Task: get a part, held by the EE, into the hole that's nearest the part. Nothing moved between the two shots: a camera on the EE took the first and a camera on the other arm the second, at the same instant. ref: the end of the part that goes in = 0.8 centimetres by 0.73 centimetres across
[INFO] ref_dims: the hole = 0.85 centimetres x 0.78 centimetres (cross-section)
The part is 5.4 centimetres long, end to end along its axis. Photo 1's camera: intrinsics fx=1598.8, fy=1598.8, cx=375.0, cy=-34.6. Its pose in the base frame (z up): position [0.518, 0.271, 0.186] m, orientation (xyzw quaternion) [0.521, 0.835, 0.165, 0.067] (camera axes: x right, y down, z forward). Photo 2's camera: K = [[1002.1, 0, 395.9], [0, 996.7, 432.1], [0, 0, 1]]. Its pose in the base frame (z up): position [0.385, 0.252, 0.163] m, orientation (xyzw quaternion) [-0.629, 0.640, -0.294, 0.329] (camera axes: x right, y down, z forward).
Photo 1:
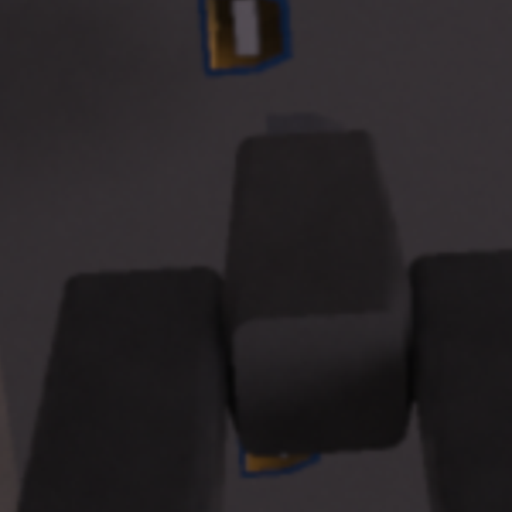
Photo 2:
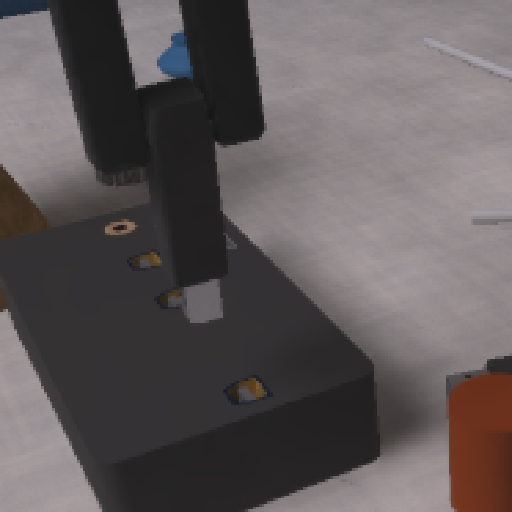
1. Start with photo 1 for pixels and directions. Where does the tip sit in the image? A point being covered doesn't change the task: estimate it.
x=307, y=153
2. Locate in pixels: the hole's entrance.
x=245, y=29
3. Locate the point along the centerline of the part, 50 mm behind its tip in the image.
x=319, y=361
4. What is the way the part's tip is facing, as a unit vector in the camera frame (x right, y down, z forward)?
[-0.06, -0.15, 0.99]
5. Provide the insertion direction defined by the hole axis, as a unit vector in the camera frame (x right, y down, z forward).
[-0.06, -0.34, 0.94]
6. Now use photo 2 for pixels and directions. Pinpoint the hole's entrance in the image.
x=246, y=391
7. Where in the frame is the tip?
x=201, y=311
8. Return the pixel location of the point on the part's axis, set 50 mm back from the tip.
x=172, y=110
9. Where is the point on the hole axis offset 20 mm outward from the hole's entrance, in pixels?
x=233, y=319
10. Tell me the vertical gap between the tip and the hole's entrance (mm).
22 mm
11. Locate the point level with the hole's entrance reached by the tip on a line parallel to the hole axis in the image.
x=217, y=390
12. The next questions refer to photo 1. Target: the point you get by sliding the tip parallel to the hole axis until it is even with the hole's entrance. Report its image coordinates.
x=303, y=60
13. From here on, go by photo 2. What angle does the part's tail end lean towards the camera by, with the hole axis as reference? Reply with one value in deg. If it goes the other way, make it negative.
11
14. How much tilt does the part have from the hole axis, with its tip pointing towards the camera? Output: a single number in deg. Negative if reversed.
-11
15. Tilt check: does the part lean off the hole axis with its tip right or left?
left
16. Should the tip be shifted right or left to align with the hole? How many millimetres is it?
right, 7 mm
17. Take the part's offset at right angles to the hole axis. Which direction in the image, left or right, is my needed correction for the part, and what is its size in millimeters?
Right, 7 mm
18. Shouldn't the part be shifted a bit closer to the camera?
Yes
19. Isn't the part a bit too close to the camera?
No
